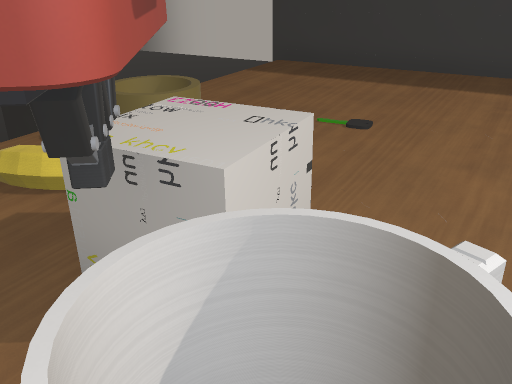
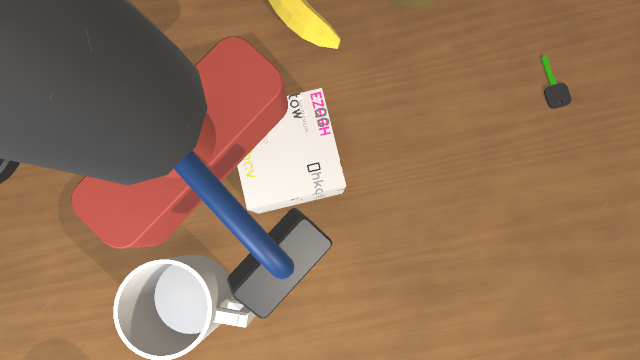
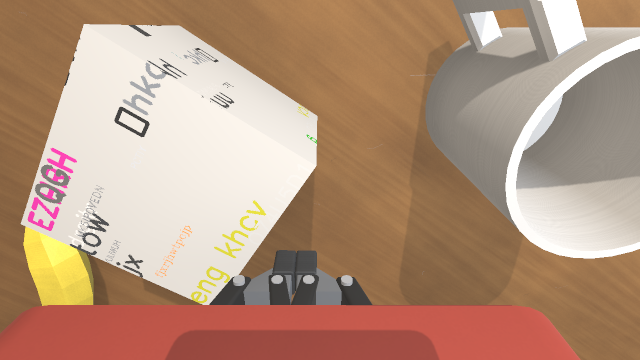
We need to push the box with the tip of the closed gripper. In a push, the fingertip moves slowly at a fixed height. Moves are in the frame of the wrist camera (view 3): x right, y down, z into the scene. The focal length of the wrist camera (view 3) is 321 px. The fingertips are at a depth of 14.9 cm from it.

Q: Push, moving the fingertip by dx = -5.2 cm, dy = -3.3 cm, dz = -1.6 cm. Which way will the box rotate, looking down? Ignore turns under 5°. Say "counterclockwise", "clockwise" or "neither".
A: neither

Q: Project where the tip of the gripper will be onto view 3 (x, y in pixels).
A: (168, 189)

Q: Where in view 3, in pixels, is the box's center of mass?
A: (195, 160)

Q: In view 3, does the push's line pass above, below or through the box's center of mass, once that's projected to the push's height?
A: Through it

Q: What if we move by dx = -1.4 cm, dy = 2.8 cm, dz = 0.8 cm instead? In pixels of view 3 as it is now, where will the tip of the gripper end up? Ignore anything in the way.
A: (268, 315)

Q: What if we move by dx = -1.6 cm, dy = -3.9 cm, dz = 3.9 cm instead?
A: (273, 177)

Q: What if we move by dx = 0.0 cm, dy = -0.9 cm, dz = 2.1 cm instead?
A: (299, 232)

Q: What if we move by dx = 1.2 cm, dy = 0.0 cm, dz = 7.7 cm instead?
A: (321, 233)

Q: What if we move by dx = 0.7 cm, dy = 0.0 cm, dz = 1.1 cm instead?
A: (312, 255)

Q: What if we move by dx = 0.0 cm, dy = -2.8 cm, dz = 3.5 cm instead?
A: (301, 196)
